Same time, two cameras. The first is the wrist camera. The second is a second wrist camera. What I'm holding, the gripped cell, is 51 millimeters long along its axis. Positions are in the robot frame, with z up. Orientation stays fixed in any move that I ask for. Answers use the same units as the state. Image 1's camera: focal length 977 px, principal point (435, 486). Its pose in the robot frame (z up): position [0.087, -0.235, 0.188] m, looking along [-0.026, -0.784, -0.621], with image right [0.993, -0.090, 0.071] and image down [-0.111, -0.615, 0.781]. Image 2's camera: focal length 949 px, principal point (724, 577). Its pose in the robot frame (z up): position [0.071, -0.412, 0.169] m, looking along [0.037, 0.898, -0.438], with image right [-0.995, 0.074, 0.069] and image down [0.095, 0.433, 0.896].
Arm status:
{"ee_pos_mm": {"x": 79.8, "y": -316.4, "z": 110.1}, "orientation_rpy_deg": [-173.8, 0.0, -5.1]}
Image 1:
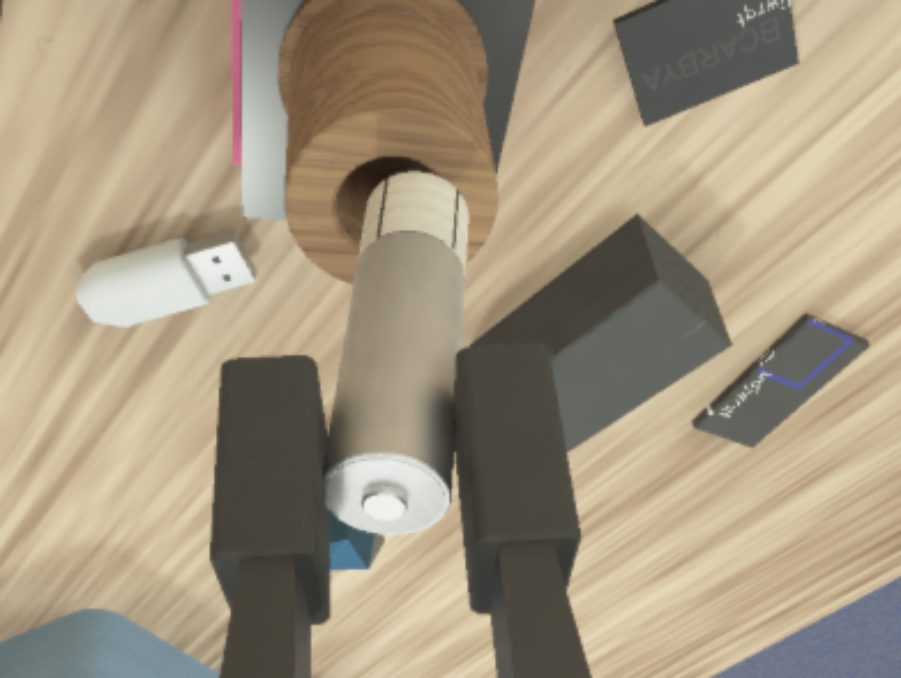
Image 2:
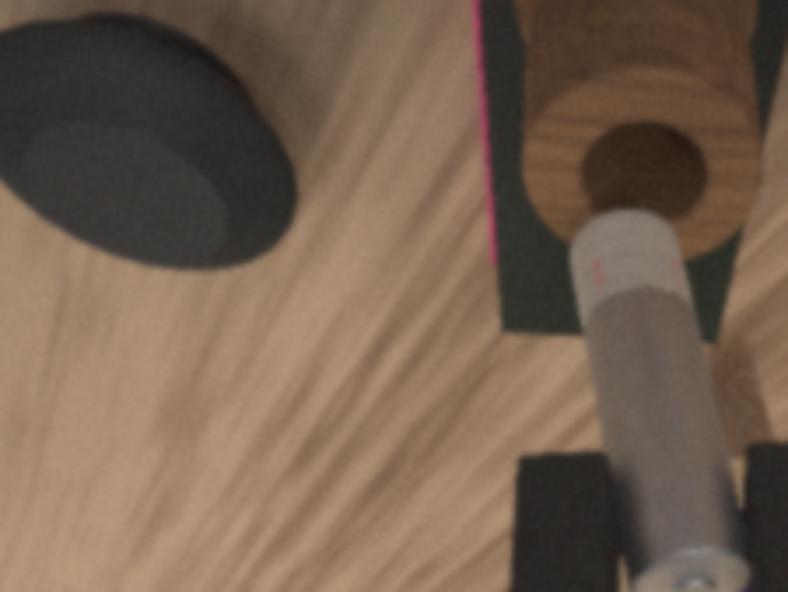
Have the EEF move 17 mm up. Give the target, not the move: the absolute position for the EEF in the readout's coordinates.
{"x": 79.8, "y": -316.4, "z": 127.1}
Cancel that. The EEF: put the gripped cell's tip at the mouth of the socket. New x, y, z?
{"x": 76.1, "y": -320.6, "z": 102.2}
